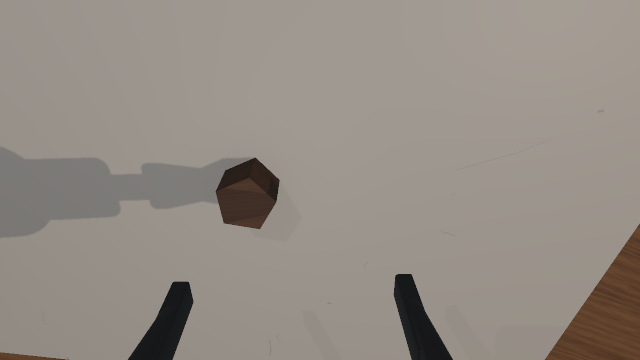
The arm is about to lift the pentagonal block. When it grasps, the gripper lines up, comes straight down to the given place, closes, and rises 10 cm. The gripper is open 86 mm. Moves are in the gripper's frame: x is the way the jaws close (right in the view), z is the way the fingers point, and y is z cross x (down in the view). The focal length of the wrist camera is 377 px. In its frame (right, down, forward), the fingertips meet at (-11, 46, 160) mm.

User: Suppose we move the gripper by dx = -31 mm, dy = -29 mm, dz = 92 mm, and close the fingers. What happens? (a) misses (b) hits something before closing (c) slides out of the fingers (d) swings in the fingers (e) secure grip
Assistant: a
